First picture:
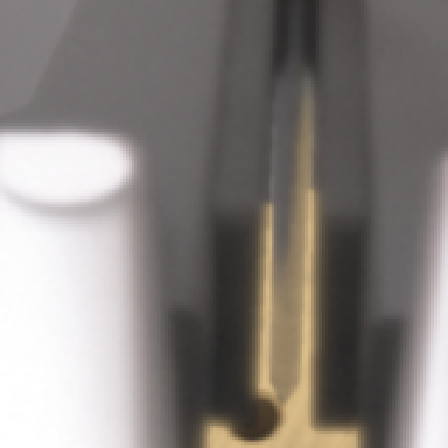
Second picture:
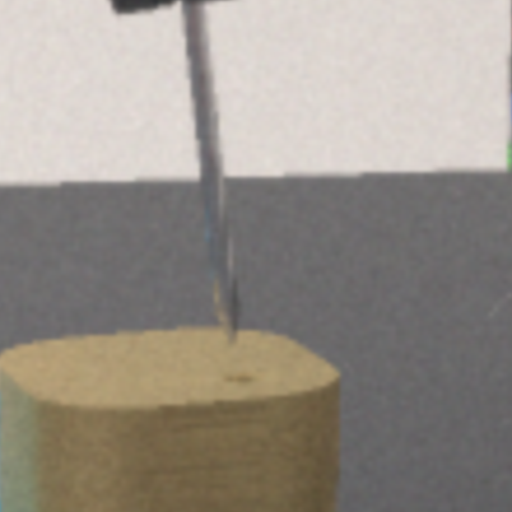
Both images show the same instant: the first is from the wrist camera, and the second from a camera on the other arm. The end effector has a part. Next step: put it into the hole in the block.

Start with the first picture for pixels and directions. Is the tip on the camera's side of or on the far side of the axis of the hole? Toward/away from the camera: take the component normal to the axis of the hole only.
camera's side

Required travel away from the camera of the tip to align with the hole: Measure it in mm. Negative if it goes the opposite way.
1.1

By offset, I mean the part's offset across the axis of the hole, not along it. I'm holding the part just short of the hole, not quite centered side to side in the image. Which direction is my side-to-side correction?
Leftward.

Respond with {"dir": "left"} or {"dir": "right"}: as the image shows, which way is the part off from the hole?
{"dir": "right"}
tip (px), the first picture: (283, 403)
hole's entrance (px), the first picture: (253, 416)
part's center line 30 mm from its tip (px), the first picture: (294, 105)
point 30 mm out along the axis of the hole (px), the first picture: (179, 140)
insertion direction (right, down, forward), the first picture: [0.17, 0.65, 0.74]
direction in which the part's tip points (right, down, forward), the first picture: [0.02, 0.67, 0.74]
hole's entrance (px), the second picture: (244, 377)
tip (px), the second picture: (232, 346)
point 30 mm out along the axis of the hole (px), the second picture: (245, 49)
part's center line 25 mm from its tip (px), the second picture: (201, 75)
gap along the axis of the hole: 2.5 mm
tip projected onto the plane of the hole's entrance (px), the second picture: (232, 373)
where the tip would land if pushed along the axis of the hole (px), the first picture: (288, 422)

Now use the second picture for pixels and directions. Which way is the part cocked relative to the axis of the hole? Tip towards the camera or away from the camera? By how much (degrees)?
towards, 5°
